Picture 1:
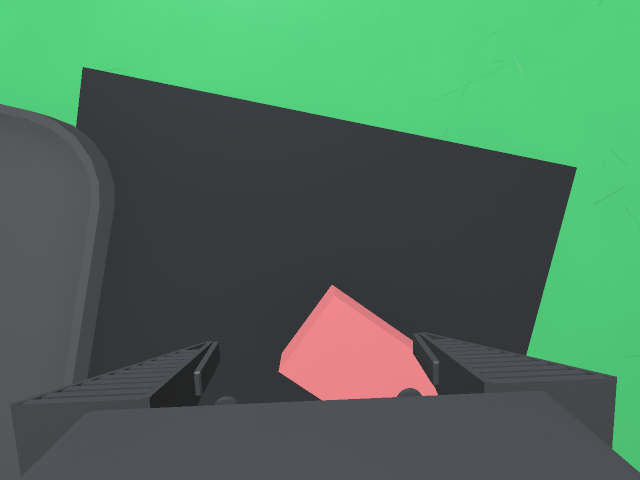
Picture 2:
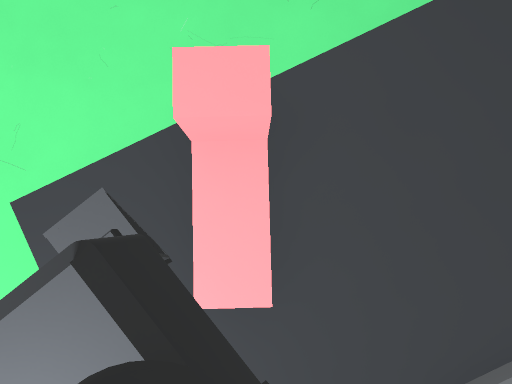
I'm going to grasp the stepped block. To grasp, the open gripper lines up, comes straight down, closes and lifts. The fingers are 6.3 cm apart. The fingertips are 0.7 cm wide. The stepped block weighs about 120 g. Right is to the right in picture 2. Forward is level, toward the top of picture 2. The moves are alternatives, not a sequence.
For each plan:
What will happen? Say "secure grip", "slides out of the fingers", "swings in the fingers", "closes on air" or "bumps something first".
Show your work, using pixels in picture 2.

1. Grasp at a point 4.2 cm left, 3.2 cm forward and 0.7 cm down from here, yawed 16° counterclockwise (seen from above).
Open fingertips: (64, 206) and (178, 288)
Their height above the table: 3.9 cm
Way in: clear.
Between the pads: nothing. They close 5.5 cm to the side of it.
Answer: closes on air

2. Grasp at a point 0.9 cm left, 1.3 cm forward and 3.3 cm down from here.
Open fingertips: (163, 233) and (240, 330)
Their height above the table: 1.2 cm
Way in: clear.
The fingers overlap it by 0.6 cm from their tips.
They meet a corner or a slope.
That's too steep for friction to hold.
Answer: slides out of the fingers

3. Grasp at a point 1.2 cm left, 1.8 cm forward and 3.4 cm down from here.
Open fingertips: (157, 223) and (233, 319)
Their height above the table: 1.2 cm
Way in: clear.
The fingers overlap it by 0.6 cm from their tips.
They meet a corner or a slope.
That's too steep for friction to hold.
Answer: slides out of the fingers

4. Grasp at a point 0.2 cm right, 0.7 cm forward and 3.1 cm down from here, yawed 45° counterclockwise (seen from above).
Open fingertips: (162, 288) and (286, 300)
Their height above the table: 1.4 cm
Way in: clear.
The fingers overlap it by 0.4 cm from their tips.
Width at the pads: 3.8 cm
Once gripped, the pads press on it about 5° from head-on.
Weight: about 120 g
Center of mass: (229, 161), 6.7 cm horizontally from the middle of where it's gripped
The pads can hold that.
Answer: secure grip

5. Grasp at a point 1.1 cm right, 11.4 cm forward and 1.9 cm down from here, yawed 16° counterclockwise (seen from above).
Open fingertips: (188, 42) and (292, 114)
Their height above the table: 2.7 cm
Way in: clear.
The fingers overlap it by 3.6 cm from their tips.
They meet a corner or a slope.
That's too steep for friction to hold.
Answer: slides out of the fingers

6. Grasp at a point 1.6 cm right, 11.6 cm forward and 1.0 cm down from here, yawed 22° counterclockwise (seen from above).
Open fingertips: (192, 36) and (308, 100)
Their height above the table: 3.5 cm
Way in: clear.
The fingers overlap it by 2.8 cm from their tips.
They meet a corner or a slope.
That's too steep for friction to hold.
Answer: slides out of the fingers
